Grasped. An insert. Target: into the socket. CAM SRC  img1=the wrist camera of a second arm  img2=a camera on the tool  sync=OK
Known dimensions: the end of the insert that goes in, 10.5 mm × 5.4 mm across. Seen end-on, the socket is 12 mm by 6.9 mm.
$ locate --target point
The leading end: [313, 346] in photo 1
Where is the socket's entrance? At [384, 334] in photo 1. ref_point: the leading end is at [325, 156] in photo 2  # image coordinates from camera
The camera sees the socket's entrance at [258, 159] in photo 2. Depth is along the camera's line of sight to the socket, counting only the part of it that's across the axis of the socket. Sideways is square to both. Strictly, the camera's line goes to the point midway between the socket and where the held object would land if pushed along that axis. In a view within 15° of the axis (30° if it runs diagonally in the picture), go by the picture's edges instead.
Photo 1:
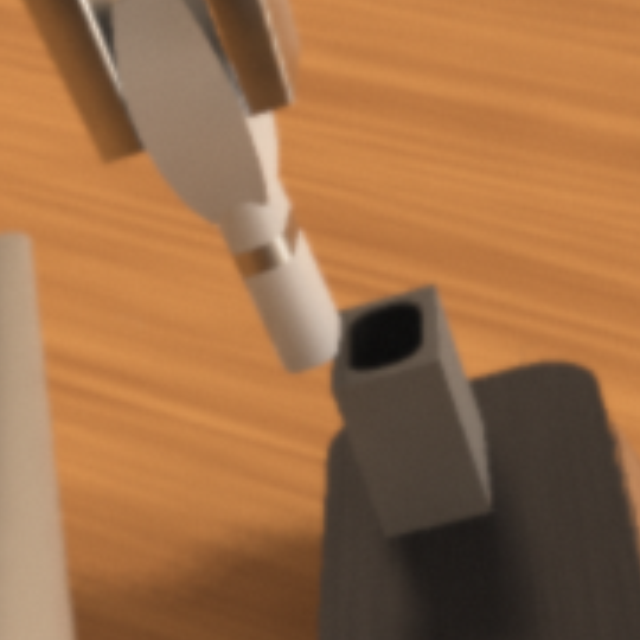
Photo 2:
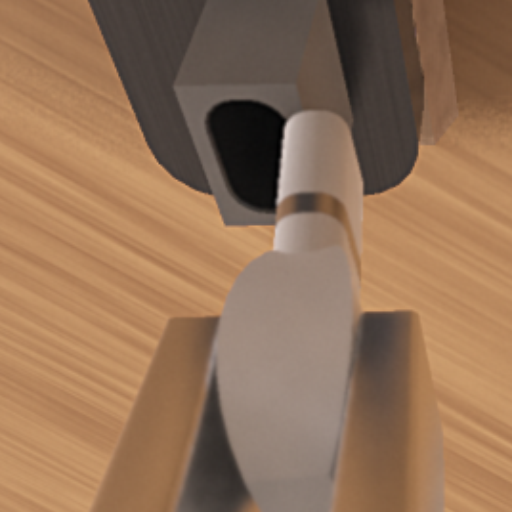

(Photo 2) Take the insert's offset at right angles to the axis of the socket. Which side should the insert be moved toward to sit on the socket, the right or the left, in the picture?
left
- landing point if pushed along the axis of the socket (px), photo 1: [318, 359]
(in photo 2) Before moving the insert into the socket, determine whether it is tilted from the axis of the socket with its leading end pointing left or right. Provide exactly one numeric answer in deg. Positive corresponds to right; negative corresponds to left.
-6
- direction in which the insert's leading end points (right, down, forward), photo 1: [0.41, 0.84, 0.35]
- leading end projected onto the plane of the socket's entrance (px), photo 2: [328, 146]
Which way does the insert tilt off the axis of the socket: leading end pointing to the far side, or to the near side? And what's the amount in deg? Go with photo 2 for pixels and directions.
2° to the near side
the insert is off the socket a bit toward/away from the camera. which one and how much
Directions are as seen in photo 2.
toward, 4 mm
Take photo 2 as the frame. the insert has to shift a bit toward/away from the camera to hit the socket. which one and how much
away, 4 mm
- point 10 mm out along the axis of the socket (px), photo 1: [351, 242]
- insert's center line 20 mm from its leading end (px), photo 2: [315, 328]
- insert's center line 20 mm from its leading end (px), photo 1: [227, 155]
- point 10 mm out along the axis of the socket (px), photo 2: [237, 232]
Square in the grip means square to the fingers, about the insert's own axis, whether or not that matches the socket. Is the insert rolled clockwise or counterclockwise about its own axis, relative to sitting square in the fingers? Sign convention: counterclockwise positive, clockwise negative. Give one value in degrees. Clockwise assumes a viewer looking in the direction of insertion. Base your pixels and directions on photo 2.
0
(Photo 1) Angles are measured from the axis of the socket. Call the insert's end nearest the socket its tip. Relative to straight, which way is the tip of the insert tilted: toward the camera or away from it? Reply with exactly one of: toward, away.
toward
